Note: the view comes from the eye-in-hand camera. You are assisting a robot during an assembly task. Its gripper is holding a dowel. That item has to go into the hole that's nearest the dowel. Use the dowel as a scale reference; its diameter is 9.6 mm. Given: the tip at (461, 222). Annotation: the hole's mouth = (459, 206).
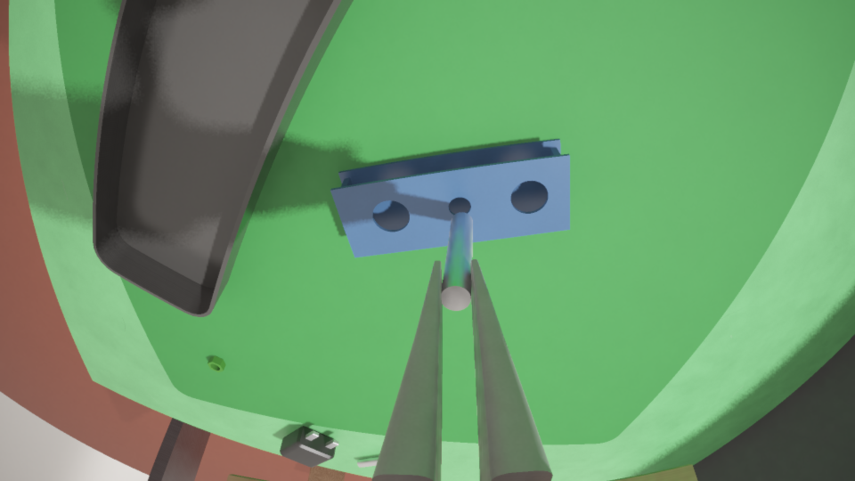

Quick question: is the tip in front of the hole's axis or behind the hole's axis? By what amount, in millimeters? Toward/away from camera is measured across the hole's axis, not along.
behind, 2.8 mm
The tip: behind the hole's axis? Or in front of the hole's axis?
behind
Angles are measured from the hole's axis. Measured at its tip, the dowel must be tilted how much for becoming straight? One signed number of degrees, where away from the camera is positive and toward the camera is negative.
-9.4°
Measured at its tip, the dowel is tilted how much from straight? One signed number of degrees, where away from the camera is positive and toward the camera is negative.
+9.4°
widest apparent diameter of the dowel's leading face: 22 px
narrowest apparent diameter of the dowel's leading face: 20 px
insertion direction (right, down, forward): [0.04, -0.59, 0.81]
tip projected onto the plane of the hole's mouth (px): (461, 212)
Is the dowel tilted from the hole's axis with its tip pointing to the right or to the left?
right
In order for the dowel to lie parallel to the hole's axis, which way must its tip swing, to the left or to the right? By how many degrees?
left, 3.5°
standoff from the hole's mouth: 8.1 mm
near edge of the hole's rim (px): (459, 197)
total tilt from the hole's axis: 10.0°
